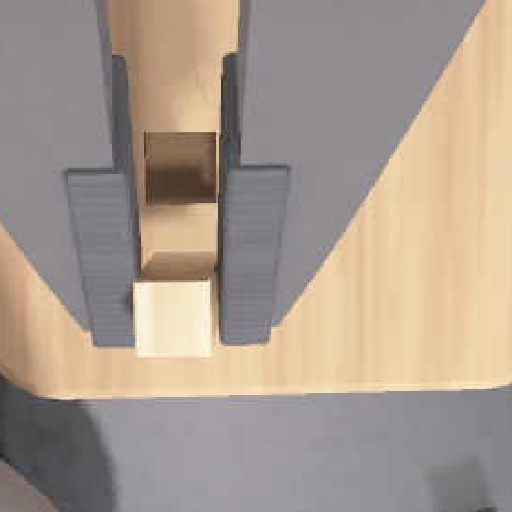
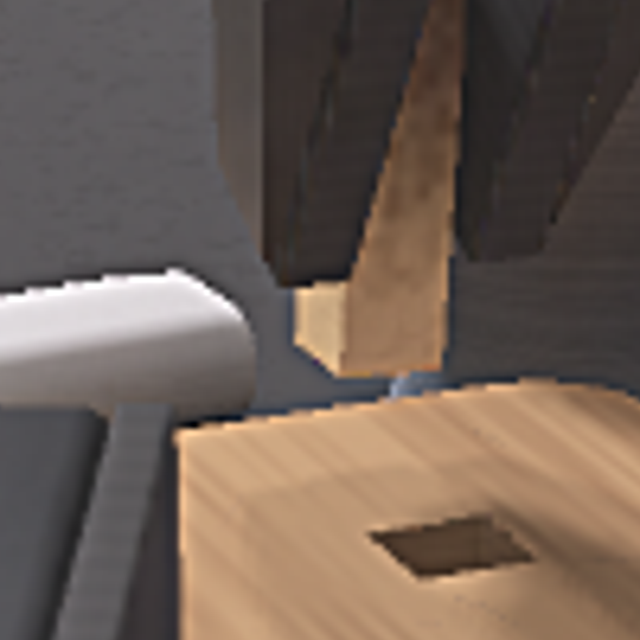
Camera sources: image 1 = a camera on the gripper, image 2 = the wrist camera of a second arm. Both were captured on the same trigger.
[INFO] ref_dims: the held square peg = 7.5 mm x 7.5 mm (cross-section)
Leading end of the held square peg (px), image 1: [187, 284]
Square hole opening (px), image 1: [180, 167]
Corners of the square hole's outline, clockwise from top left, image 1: [144, 132], [215, 131], [216, 202], [146, 204]
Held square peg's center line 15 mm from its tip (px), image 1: [180, 299]
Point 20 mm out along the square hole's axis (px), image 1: [181, 175]
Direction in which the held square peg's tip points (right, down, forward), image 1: [0.03, -0.18, 0.98]
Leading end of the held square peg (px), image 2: [368, 357]
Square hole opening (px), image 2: [453, 546]
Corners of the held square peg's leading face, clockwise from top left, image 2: [295, 344], [396, 336], [441, 371], [339, 379]
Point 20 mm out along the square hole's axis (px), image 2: [456, 257]
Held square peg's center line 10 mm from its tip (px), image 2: [377, 215]
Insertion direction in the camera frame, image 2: [-0.02, 0.94, 0.34]
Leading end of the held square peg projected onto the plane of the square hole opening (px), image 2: [367, 480]
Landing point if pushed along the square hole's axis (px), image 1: [187, 275]
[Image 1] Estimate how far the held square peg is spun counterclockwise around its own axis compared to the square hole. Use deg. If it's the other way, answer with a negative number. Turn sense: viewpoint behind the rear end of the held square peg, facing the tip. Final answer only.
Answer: 0
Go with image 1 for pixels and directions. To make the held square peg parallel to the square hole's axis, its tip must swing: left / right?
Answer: Left
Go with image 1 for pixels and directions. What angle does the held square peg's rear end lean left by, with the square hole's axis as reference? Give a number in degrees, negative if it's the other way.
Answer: 3
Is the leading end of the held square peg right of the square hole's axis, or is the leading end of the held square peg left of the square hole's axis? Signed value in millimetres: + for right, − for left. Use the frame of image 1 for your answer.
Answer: 0.7
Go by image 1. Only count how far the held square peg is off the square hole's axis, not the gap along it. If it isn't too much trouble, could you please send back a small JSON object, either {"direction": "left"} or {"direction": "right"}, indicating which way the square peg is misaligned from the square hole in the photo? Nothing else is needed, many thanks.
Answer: {"direction": "right"}
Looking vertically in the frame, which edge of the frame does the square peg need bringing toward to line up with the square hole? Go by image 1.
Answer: The top edge
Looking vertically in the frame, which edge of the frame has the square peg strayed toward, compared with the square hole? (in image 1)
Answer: The bottom edge
